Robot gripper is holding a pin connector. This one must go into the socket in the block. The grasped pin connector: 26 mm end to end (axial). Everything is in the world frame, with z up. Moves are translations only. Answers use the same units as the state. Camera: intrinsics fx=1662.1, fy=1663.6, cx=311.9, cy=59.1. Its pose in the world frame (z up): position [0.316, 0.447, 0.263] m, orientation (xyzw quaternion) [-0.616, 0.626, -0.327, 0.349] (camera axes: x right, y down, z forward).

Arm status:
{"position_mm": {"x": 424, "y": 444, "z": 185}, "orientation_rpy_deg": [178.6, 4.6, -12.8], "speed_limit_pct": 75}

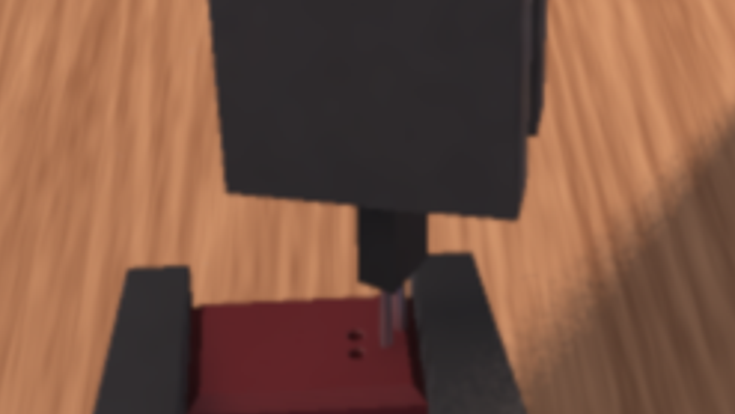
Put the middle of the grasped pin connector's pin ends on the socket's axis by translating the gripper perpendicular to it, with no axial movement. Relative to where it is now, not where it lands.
{"x": -1, "y": 3, "z": 0}
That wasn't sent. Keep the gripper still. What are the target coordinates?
{"x": 424, "y": 444, "z": 185}
